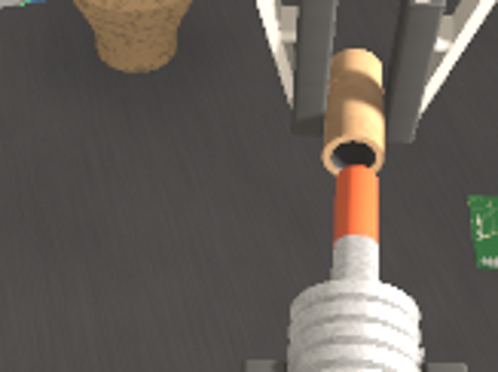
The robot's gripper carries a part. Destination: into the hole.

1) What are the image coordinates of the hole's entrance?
(353, 157)
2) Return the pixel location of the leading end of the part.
(356, 178)
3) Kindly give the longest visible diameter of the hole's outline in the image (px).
43
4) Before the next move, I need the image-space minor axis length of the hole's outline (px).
31
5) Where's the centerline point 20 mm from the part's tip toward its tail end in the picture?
(354, 286)
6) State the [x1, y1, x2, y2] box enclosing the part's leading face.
[336, 164, 377, 191]
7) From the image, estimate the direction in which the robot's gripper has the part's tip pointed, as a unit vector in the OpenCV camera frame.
[0.10, -0.75, 0.66]
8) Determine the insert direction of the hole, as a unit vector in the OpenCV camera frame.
[0.10, -0.70, 0.71]
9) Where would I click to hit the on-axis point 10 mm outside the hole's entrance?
(352, 200)
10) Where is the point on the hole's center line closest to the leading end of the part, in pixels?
(352, 207)
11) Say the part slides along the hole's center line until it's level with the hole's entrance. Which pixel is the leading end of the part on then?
(356, 128)
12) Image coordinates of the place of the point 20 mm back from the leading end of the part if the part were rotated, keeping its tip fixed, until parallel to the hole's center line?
(355, 280)
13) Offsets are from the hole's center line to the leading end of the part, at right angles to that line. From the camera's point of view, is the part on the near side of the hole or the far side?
The near side.
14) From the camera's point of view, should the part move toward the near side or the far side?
Toward the far side.
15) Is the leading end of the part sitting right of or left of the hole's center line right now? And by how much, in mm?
1 mm right
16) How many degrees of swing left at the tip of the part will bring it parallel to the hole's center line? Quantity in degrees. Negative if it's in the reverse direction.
0
